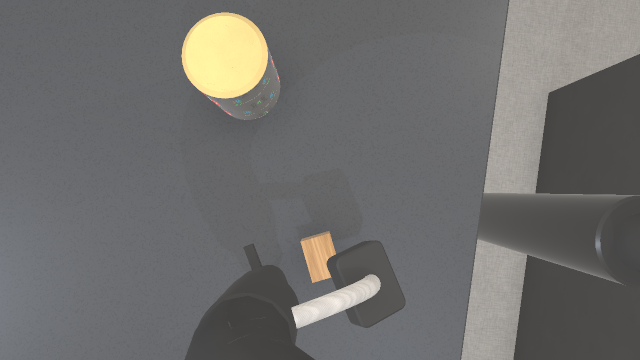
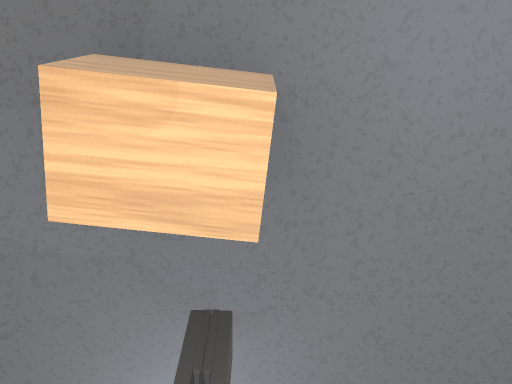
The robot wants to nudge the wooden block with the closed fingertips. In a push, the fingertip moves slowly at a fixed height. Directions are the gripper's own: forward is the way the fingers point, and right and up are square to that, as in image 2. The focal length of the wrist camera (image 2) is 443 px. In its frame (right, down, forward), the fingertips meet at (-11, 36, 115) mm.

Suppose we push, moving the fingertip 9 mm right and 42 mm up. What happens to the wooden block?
It slides, and turns counterclockwise by about 25° (seen from above).
